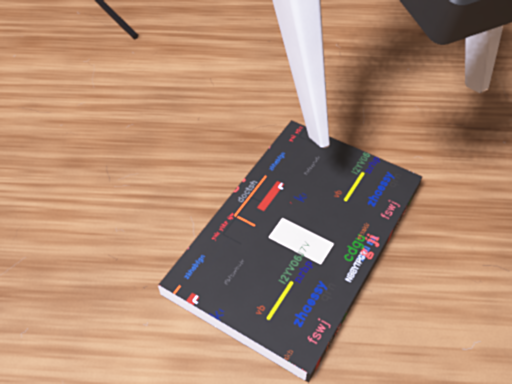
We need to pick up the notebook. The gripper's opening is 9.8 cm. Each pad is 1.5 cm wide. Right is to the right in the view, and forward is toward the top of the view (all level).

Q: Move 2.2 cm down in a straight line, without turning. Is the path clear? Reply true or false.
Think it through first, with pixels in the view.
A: Path of the gripper's tip: (400, 114) to (393, 141)
Height above the table: 5.7 cm to 3.5 cm
Nothing is in the way.
Answer: true
